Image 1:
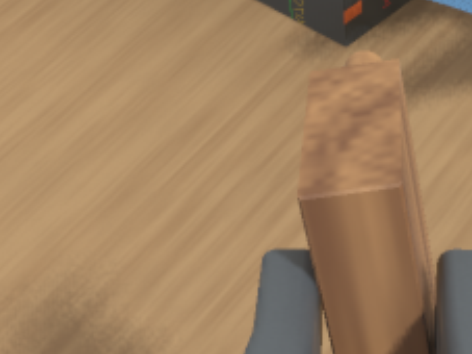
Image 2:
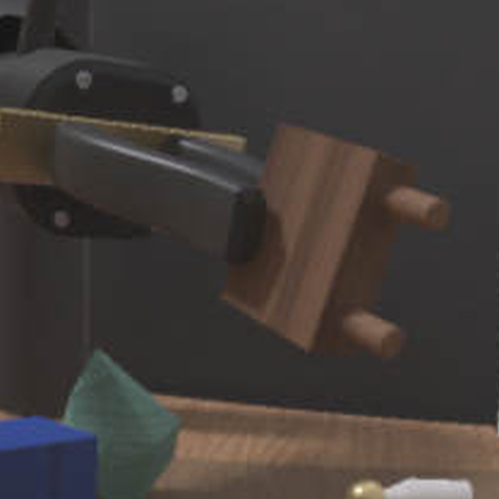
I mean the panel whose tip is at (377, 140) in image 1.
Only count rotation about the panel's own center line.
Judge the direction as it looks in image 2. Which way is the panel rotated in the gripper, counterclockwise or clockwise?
Clockwise
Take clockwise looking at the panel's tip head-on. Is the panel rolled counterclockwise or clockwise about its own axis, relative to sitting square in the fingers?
Clockwise
